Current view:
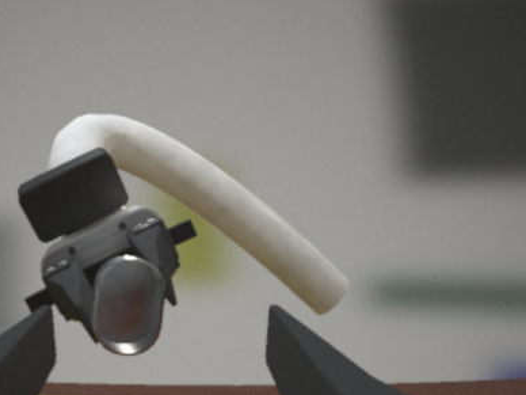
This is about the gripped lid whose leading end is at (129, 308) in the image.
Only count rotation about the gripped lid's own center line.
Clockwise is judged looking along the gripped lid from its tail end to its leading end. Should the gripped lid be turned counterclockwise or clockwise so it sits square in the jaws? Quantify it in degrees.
32° clockwise

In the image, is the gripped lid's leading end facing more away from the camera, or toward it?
toward
